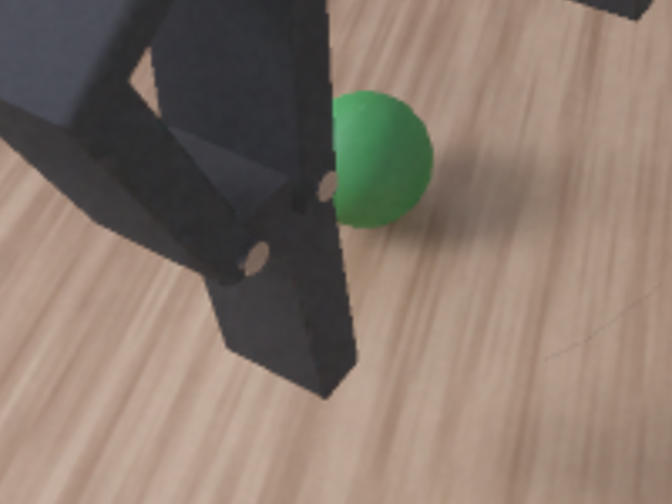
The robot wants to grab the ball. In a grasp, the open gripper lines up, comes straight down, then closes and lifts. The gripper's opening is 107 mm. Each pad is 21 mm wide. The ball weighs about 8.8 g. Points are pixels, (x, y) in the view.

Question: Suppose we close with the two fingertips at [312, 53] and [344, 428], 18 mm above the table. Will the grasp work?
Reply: Yes
